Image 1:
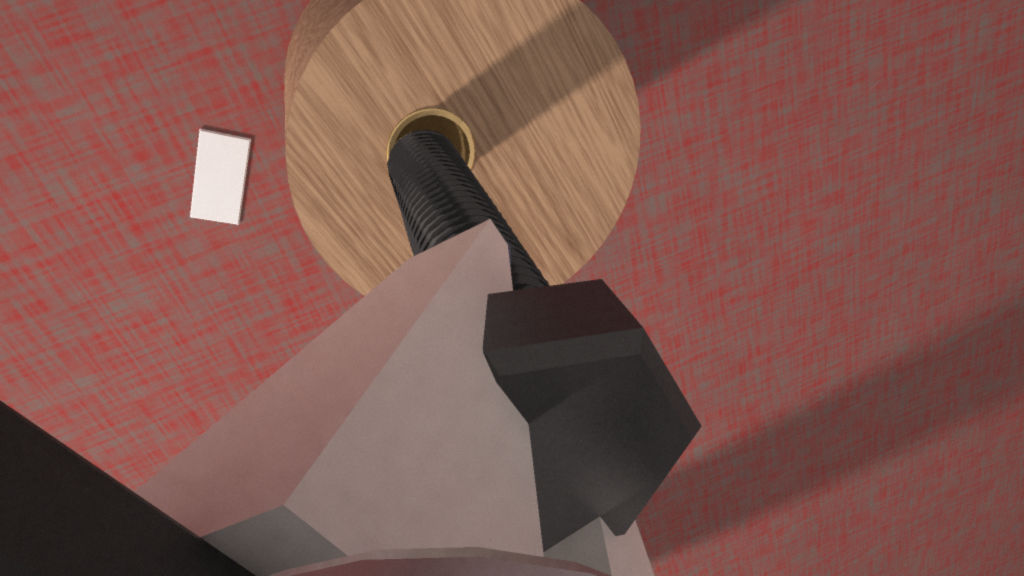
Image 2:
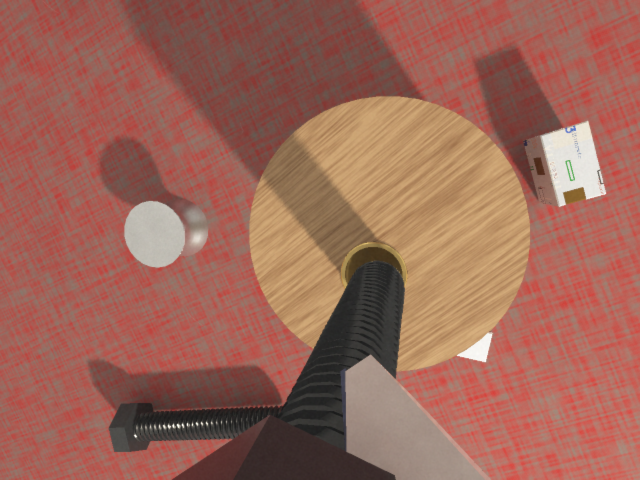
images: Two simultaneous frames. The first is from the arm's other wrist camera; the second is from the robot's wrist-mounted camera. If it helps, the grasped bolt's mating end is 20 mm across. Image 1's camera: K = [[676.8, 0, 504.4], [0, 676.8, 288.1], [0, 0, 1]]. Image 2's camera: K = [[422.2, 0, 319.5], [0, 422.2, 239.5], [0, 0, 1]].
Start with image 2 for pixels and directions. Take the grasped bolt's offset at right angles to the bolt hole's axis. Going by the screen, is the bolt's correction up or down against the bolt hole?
The correction is up on the screen.
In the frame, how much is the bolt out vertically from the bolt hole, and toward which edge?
3.0 mm, toward the bottom edge
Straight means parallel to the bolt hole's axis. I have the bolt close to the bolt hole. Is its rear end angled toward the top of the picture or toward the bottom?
Bottom
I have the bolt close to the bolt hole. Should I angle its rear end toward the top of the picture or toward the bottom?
Top
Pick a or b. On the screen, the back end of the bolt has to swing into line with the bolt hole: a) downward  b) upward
b
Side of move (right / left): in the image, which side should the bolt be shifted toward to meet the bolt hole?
Left
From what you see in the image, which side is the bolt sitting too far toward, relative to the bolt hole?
The right
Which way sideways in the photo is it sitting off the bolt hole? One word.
right
